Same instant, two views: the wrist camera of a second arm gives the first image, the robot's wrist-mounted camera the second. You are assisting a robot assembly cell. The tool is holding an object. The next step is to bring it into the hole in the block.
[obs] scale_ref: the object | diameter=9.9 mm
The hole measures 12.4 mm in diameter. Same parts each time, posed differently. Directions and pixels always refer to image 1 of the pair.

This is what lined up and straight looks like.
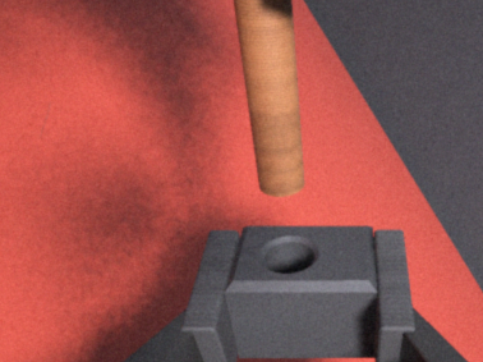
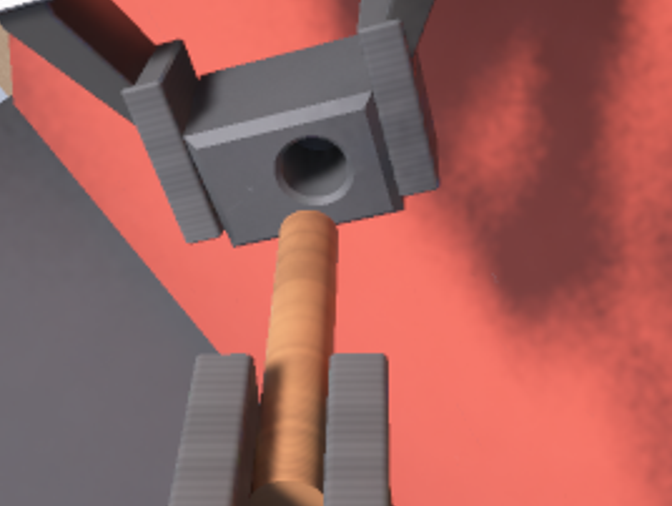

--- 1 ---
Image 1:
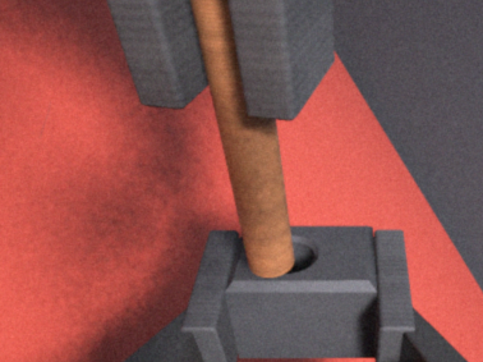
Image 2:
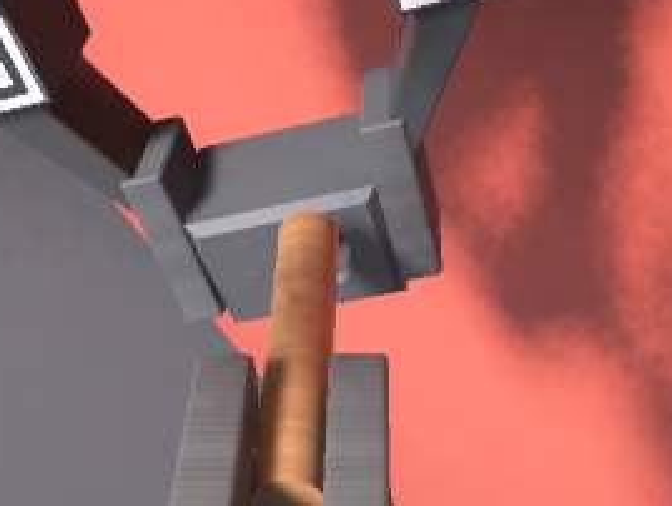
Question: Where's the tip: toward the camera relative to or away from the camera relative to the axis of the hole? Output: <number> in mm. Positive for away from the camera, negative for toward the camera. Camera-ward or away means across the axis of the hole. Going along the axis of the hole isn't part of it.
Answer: -10.0
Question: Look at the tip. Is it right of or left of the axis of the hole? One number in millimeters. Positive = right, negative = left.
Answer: -4.2
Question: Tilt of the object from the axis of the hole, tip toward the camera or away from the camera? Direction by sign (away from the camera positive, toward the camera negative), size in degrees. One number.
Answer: 3.8
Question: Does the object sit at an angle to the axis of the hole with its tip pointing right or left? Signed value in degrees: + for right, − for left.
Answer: 1.6
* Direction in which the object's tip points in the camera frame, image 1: [0.02, 0.73, 0.68]
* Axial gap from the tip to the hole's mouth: 6.5 mm

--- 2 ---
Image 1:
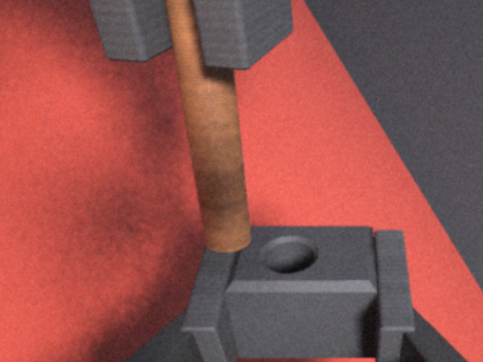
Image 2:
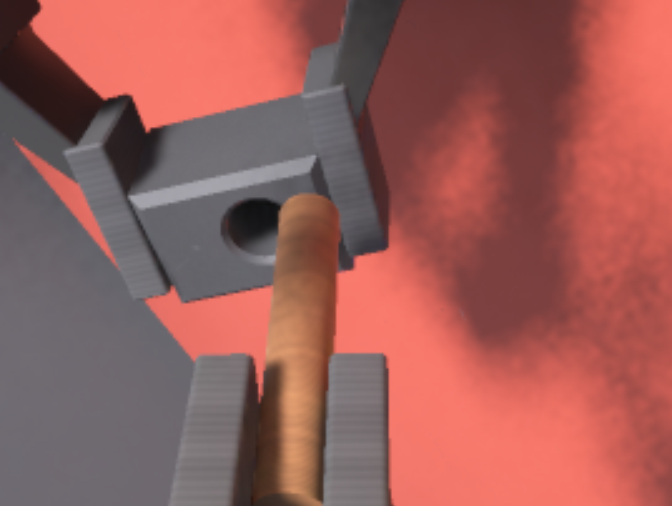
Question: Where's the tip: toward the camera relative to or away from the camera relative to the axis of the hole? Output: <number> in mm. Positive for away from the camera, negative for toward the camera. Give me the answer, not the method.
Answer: -4.5
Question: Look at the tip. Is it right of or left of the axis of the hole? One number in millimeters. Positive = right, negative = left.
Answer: -13.2
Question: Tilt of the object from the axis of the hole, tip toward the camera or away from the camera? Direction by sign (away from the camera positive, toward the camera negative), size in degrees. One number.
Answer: -4.6
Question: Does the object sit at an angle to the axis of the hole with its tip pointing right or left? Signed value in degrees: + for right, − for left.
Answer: -2.7
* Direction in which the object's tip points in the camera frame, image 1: [-0.02, 0.83, 0.55]
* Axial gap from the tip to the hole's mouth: 10.1 mm

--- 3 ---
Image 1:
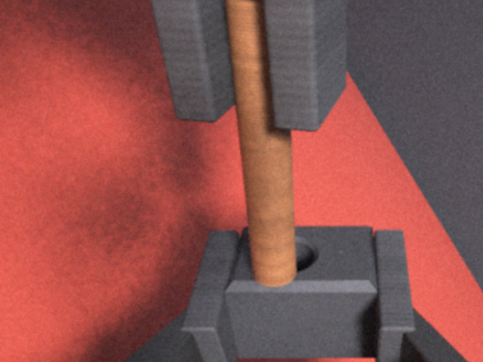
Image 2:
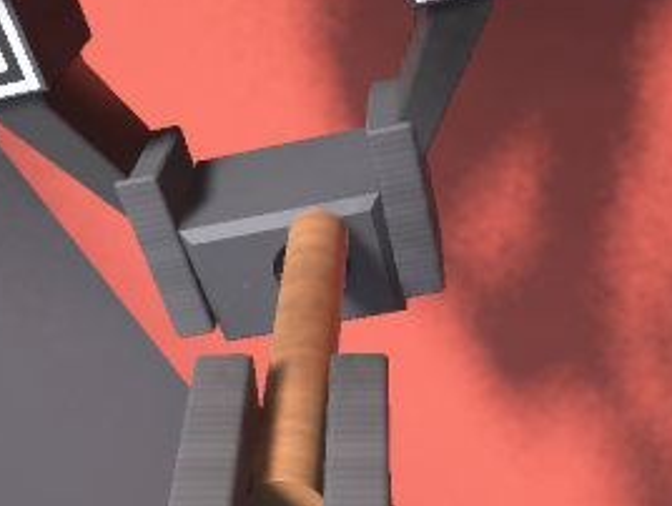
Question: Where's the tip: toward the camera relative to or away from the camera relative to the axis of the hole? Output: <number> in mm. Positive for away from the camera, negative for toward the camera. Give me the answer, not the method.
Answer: -6.7
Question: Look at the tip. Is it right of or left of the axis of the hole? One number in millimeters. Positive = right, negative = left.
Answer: -3.9
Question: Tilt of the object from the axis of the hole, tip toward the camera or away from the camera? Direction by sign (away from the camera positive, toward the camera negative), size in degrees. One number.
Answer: -1.0
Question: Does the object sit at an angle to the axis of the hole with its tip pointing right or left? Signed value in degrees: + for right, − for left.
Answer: -2.7
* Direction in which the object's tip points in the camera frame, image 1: [-0.03, 0.79, 0.61]
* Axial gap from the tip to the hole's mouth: 0.4 mm
